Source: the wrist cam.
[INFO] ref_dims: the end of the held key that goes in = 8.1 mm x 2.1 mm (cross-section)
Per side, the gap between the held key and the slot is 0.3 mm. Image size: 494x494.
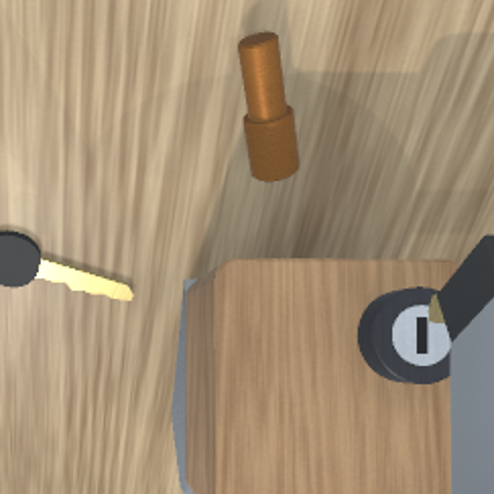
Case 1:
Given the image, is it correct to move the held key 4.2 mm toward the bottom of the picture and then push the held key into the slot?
No. Tilt the held key's tail end 6° toward the bottom of the picture and 5° away from the viewer, pivoting on its tip. Then make that move, and guide it straight in.

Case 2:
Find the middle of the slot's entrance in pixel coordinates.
(422, 335)

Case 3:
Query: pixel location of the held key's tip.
(433, 316)

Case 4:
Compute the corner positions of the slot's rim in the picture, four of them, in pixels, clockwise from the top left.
(416, 316), (427, 317), (428, 353), (416, 353)

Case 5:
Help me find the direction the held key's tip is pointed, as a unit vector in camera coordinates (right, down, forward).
[0.10, 0.16, 0.98]

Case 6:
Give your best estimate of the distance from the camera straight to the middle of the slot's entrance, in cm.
17.7 cm

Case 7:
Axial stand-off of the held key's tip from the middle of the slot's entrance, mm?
6.3 mm

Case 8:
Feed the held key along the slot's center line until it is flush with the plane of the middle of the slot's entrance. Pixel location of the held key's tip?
(420, 317)

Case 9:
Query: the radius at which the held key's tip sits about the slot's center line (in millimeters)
4.2 mm
